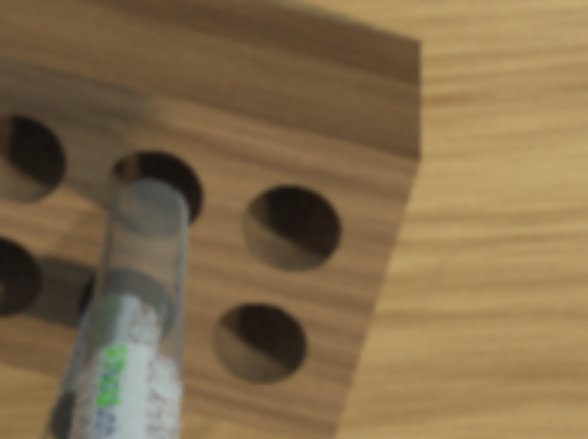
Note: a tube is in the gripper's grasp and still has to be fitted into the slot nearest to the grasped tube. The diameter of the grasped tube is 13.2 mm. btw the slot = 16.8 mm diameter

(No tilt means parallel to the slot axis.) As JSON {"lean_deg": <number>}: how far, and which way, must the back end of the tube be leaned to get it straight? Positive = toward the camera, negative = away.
{"lean_deg": -7}
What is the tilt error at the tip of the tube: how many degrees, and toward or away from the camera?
7° away from the camera
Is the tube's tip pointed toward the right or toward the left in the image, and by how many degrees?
Toward the left, 5°
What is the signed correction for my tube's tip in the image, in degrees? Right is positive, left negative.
5°
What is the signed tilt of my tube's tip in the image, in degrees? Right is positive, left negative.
-5°
